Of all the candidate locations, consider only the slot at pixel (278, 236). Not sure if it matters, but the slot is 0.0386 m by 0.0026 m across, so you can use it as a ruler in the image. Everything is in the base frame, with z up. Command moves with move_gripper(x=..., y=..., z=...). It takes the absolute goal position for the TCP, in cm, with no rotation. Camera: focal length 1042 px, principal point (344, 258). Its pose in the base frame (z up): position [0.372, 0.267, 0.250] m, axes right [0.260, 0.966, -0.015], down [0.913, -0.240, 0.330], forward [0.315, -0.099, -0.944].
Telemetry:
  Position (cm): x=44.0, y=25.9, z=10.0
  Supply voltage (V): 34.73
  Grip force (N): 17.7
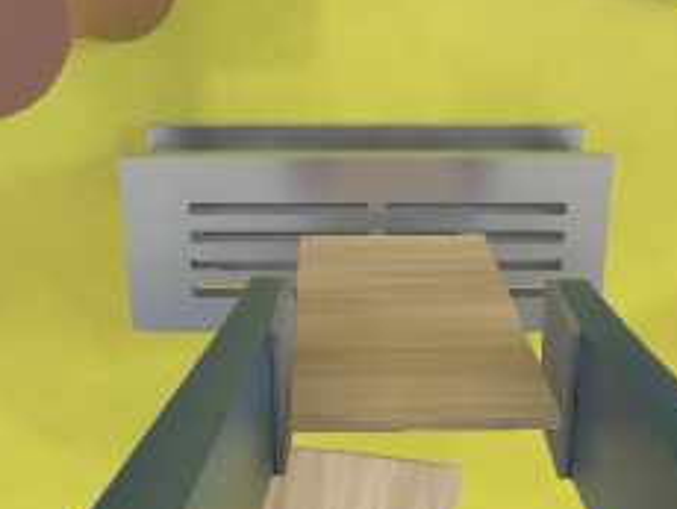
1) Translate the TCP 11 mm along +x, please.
move_gripper(x=45.1, y=25.9, z=10.0)
